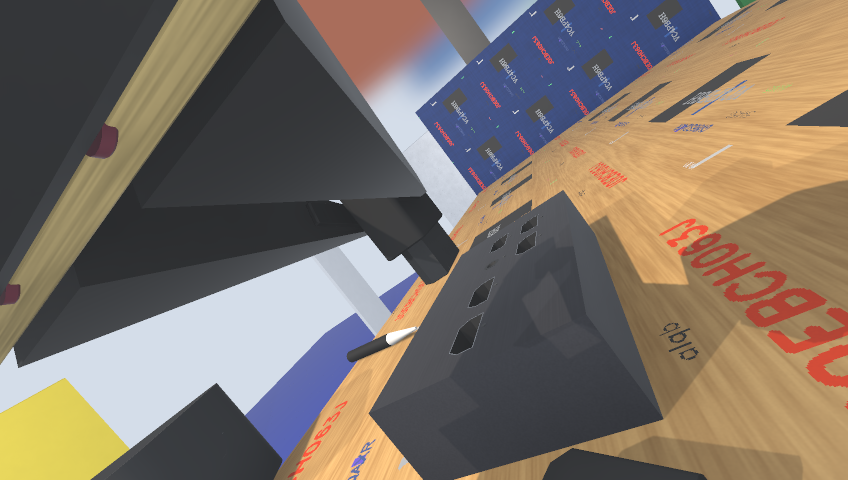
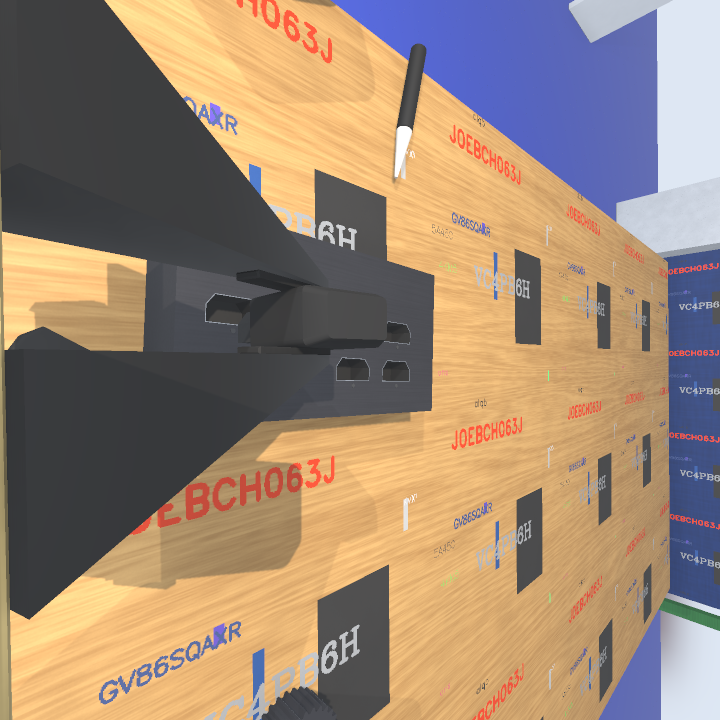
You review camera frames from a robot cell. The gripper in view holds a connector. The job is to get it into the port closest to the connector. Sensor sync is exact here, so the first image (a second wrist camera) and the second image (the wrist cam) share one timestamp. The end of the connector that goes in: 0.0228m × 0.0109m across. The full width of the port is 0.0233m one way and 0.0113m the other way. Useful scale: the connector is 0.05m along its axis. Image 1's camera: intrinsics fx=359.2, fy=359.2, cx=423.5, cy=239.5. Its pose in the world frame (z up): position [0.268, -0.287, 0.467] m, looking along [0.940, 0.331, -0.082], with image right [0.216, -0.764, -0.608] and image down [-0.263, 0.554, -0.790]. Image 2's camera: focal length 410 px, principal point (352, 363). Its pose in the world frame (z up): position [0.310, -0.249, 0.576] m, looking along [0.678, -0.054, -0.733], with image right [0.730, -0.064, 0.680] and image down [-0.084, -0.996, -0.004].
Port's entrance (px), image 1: (466, 334)
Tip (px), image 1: (443, 268)
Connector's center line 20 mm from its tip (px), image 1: (409, 225)
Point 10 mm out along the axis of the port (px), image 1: (450, 314)
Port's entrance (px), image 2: (233, 310)
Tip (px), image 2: (266, 328)
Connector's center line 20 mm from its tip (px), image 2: (297, 324)
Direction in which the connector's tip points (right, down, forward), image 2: [-0.67, 0.00, 0.74]
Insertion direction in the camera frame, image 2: [-0.68, 0.00, 0.73]
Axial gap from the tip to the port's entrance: 0.0264 m
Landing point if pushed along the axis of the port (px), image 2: (232, 333)
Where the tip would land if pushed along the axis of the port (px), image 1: (486, 324)
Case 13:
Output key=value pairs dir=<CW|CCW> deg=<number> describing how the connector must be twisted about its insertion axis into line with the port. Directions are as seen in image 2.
dir=CW deg=3
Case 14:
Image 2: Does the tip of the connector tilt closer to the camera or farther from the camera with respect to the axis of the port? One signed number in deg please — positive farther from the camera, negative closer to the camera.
1
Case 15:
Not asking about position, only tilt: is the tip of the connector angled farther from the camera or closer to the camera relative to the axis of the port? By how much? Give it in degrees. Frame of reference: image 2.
1° farther
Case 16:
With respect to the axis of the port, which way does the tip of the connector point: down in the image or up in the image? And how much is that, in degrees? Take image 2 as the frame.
0°
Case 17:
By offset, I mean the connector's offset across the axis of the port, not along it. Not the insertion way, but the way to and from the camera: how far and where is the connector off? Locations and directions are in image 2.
2.4 mm too close to the camera
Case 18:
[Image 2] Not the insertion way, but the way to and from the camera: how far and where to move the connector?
2.4 mm farther from the camera
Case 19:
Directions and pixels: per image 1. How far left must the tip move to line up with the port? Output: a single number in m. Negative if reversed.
0.0082
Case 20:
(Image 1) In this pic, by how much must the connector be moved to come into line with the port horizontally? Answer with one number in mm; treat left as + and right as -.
+8.2 mm
